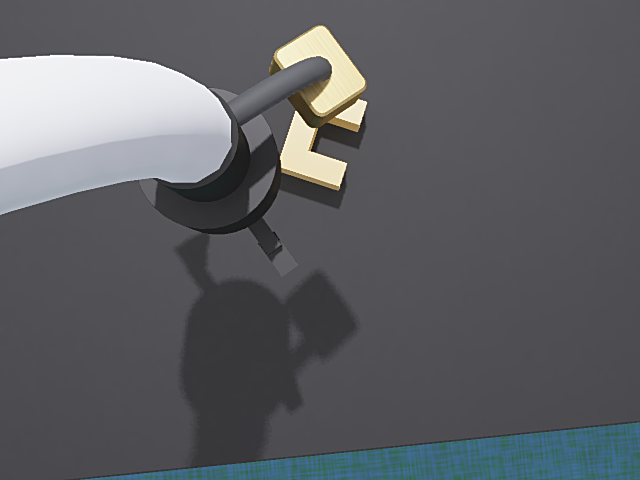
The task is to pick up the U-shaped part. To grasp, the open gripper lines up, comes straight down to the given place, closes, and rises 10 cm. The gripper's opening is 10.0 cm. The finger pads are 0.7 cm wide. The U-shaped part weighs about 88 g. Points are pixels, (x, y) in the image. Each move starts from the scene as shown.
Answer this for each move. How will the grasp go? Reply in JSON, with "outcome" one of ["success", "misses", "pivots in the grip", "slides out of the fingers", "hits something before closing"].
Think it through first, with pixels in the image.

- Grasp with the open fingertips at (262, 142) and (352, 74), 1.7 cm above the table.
Way in: clear.
The fingers overlap it by 1.5 cm from their tips.
They meet a corner or a slope.
That's too steep for friction to hold.
Answer: {"outcome": "slides out of the fingers"}

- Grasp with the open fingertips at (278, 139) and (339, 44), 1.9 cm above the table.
Way in: clear.
The fingers overlap it by 1.2 cm from their tips.
They meet a corner or a slope.
That's too steep for friction to hold.
Answer: {"outcome": "slides out of the fingers"}

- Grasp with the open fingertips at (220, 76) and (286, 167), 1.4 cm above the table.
Way in: a finger hits the U-shaped part at (293, 168).
Answer: {"outcome": "hits something before closing"}

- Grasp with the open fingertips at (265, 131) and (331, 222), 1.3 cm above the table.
Way in: clear.
The fingers overlap it by 1.9 cm from their tips.
They meet a corner or a slope.
That's too steep for friction to hold.
Answer: {"outcome": "slides out of the fingers"}

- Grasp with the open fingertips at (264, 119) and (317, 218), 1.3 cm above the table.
Way in: clear.
The fingers overlap it by 1.8 cm from their tips.
They meet a corner or a slope.
That's too steep for friction to hold.
Answer: {"outcome": "slides out of the fingers"}
